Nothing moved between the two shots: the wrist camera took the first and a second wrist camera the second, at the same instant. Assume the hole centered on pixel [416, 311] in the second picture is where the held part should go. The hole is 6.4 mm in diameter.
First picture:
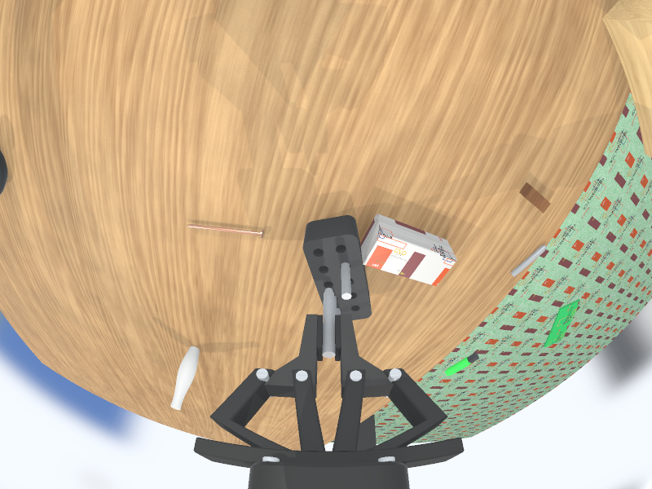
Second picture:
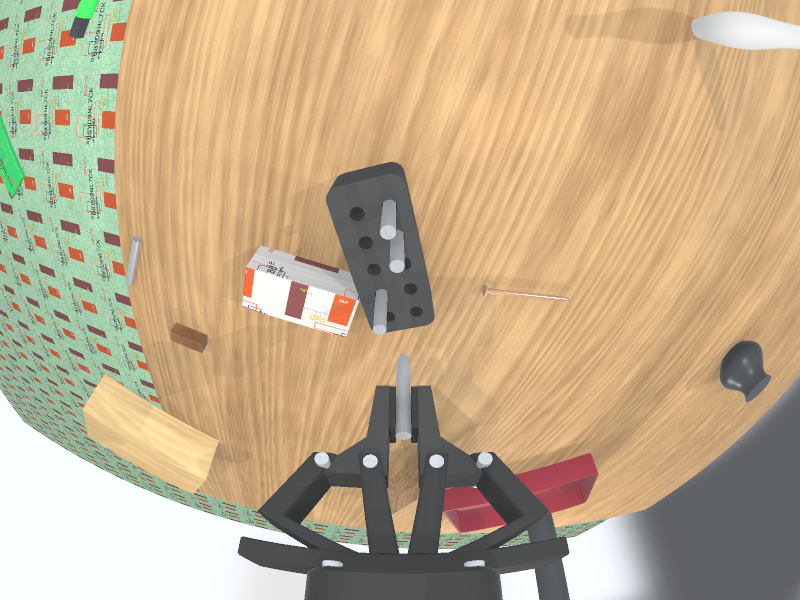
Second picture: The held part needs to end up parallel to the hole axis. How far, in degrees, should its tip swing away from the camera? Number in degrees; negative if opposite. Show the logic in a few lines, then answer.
If it were straight, the held part would be seen about 45° from end-on
It's seen about 46° from end-on
Its back end leans 46 - 45 = 1° away from the camera, so its tip points toward the camera
Answer: 1
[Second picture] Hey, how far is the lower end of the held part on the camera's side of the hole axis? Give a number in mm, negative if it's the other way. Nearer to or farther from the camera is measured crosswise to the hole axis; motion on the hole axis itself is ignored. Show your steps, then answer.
The second picture: tip at (403, 356), hole at (416, 311)
The first picture: tip at (328, 290), hole at (318, 253)
Let g be the gap along the axis, d the offset away from the second picture's camera, and s the offset to the right in the second picture
s ≈ -6.9 mm
In the second picture it looks 18.6 mm out along the axis: 0.62 g + 0.79 d + 0.03 s = 18.6
In the first picture it looks 19.0 mm out along the axis: 0.63 g - 0.77 d + 0.1 s = 19.0
Solving: g = 30.8 mm, d = -0.4 mm
Answer: 0.4
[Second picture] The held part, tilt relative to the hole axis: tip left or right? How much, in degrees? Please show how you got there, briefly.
Tip at (403, 356)
30 mm back along its center line: (403, 414)
If it were straight, that would be at (404, 414)
The difference has a component of 1.4 px left
At about 2.74 px/mm, that's 1.4 / 2.74 = 0.5 mm
Its back end leans asin(0.5 / 30) = 1° that way, so its tip points right
Answer: right, 1°
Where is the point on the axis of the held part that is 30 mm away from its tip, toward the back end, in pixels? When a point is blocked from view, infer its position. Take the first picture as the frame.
(328, 337)
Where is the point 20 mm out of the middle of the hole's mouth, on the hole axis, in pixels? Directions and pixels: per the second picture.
(418, 339)
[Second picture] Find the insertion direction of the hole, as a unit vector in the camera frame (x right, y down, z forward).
[-0.02, -0.57, 0.82]
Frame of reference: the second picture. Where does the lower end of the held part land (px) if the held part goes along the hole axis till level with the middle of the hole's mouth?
(402, 312)
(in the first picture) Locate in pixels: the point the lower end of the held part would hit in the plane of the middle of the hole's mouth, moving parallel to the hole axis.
(329, 253)
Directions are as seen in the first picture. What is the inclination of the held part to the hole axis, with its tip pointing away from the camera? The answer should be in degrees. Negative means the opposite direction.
1
